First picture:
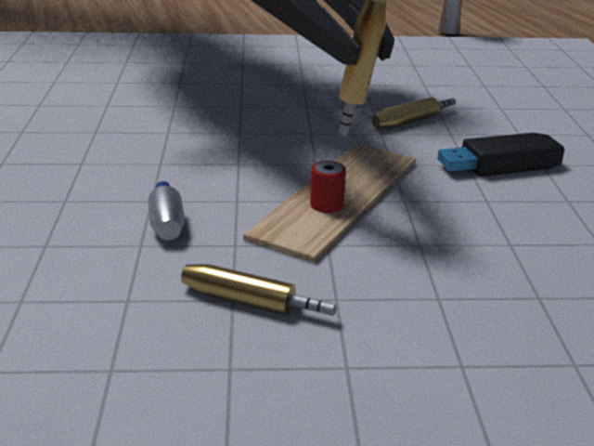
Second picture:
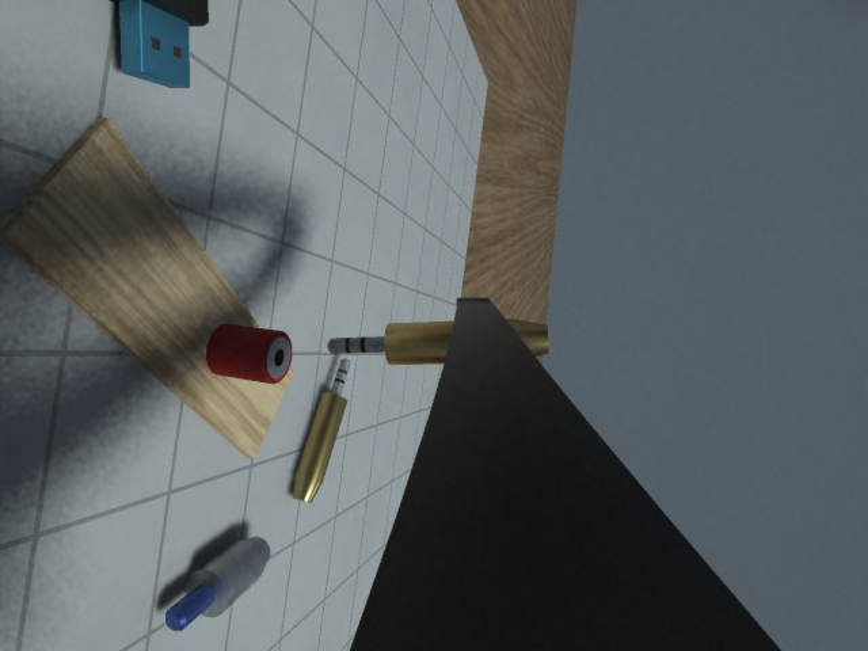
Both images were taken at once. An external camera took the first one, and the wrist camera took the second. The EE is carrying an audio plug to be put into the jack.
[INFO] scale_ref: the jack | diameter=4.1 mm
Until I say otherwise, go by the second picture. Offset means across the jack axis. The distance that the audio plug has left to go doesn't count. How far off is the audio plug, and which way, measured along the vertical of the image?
4.3 mm toward the top
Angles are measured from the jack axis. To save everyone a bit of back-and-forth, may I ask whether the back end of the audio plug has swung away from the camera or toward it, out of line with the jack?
Away
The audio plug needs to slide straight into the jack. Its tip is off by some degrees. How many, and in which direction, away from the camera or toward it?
5 degrees, toward the camera.
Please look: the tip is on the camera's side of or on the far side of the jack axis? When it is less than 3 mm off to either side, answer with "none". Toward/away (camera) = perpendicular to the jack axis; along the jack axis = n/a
none
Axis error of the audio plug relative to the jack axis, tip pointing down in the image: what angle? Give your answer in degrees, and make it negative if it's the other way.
9
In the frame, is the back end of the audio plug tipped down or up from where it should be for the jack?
up
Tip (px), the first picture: (342, 134)
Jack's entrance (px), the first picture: (328, 167)
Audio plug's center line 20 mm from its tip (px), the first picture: (356, 81)
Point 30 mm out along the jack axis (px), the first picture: (333, 86)
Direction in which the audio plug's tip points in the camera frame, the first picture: [-0.19, 0.80, 0.56]
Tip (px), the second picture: (329, 346)
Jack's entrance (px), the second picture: (279, 357)
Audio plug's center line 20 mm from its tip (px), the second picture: (416, 343)
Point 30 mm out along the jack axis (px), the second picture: (400, 376)
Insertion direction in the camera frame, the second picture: [-0.96, -0.11, 0.26]
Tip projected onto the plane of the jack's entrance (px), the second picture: (280, 339)
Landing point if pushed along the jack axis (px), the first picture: (341, 166)
